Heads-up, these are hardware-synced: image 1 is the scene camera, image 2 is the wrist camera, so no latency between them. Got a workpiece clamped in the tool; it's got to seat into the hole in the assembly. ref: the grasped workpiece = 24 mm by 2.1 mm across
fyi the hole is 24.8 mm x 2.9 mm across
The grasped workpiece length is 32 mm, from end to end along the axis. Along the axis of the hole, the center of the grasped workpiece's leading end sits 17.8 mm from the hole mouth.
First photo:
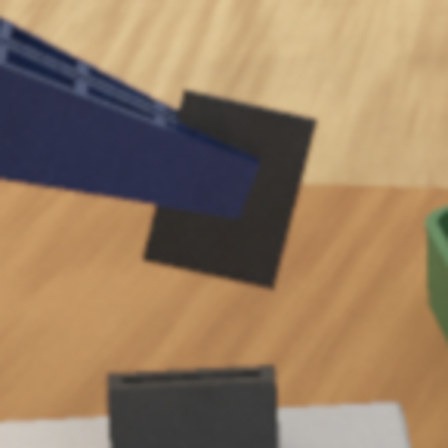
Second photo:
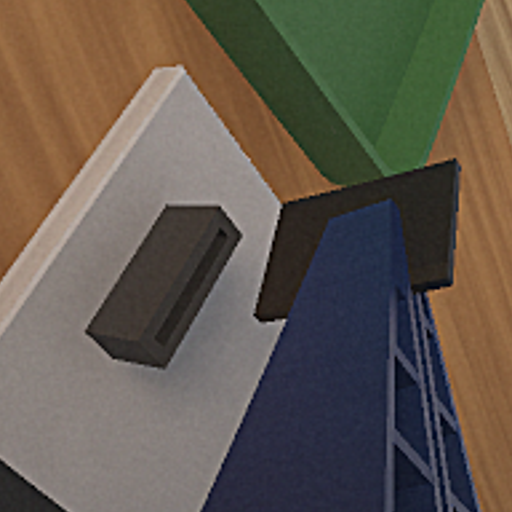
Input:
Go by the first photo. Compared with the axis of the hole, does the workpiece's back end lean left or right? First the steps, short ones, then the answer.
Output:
Leading end at (207, 274)
30 mm back along its center line: (248, 115)
If it were straight, that would be at (199, 111)
The difference has a component of 48.0 px right
At about 5.74 px/mm, that's 48.0 / 5.74 = 8.4 mm
Its back end leans asin(8.4 / 30) = 16° that way, so its leading end points left
Answer: right
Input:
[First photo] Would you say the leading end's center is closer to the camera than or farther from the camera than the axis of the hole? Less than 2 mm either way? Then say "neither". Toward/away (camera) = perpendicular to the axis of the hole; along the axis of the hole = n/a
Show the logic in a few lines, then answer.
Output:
The first photo: leading end at (207, 274), hole at (191, 376)
The second photo: leading end at (270, 260), hole at (193, 285)
Let g be the gap along the axis, d the offset away from the first photo's camera, and s the offset to the right in the first photo
s ≈ 3.9 mm
In the first photo it looks 17.9 mm out along the axis: 0.93 g + 0.35 d = 17.9
In the second photo it looks 12.1 mm out along the axis: 0.72 g - 0.58 d + 0.39 s = 12.1
Solving: g = 17.8 mm, d = 3.9 mm
Answer: farther
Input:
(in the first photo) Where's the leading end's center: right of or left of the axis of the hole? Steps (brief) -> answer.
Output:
Leading end at (207, 274), hole at (191, 376)
Gap along the axis ≈ 17.8 mm
Pushed straight in, it lands at (212, 368)
Its miss has a component of 21.8 px right
Scale that way ≈ 5.61 px/mm
Offset = 21.8 / 5.61 = 3.9 mm
Answer: right
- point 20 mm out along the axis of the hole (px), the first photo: (185, 270)
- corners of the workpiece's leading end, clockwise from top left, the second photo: (281, 203), (287, 211), (259, 323), (252, 315)
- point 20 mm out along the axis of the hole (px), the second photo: (282, 294)
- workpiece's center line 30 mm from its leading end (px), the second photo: (442, 221)
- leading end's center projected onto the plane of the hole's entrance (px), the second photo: (192, 255)
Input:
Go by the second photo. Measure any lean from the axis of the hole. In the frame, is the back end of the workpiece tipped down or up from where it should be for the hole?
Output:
up
